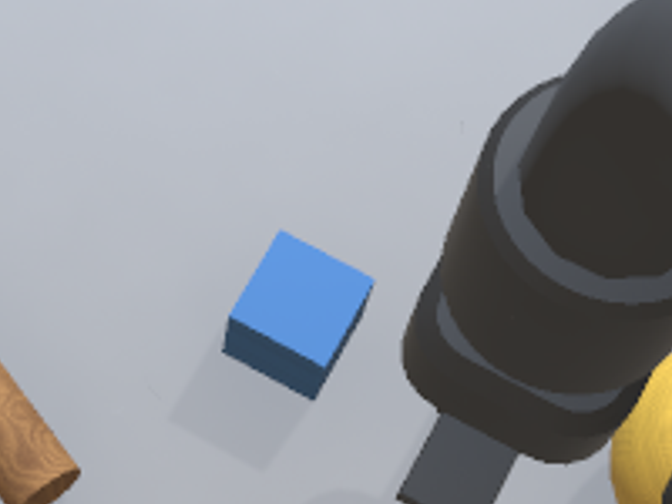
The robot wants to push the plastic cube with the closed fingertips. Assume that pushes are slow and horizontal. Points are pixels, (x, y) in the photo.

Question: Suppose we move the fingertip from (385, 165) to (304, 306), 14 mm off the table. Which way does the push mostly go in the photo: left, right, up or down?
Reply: down

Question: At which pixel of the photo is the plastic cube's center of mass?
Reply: (297, 316)

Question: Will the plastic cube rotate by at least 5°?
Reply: No
